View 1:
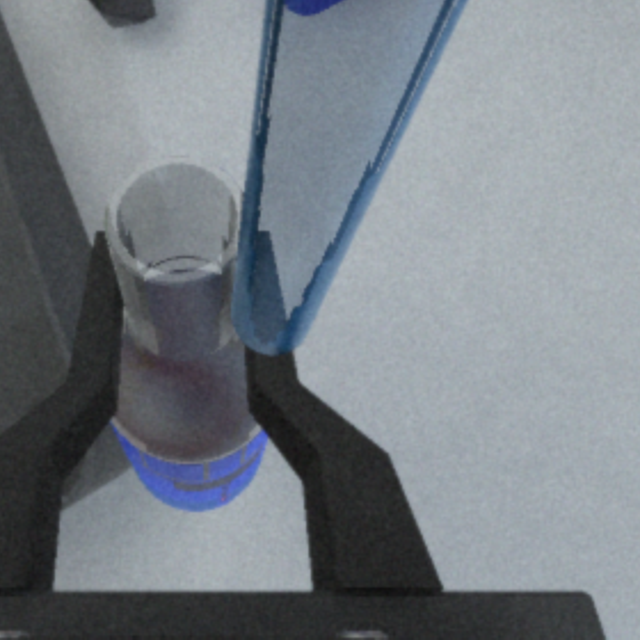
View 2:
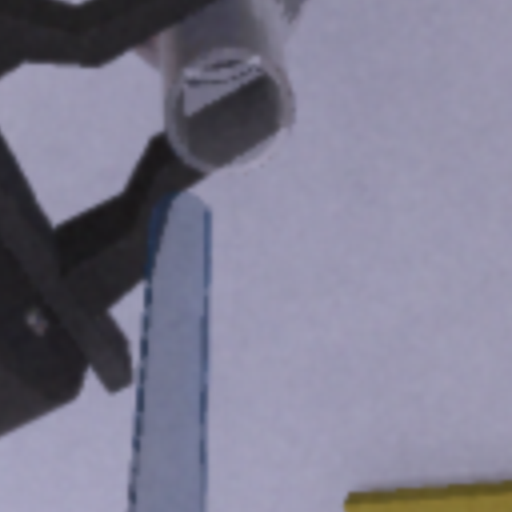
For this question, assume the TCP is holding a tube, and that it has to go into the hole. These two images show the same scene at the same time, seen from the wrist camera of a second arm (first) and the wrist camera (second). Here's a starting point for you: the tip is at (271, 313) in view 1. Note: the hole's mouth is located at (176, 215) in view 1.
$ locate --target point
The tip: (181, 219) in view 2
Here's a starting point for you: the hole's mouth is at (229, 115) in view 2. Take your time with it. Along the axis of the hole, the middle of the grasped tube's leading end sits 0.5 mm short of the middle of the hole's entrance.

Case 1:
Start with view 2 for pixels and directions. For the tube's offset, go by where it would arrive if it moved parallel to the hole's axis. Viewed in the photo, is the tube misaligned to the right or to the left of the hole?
Left
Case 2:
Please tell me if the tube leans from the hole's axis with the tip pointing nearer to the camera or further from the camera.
Nearer
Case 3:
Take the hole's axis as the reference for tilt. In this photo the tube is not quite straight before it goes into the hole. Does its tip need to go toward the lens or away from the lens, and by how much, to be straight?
Away from the lens, 2°
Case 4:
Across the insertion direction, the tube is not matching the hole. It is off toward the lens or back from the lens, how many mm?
Back from the lens, 15.4 mm.
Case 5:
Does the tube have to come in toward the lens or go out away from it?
in
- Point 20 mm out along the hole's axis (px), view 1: (169, 129)
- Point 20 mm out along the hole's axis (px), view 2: (237, 181)
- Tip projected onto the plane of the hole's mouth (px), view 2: (181, 217)
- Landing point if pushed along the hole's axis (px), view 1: (270, 314)
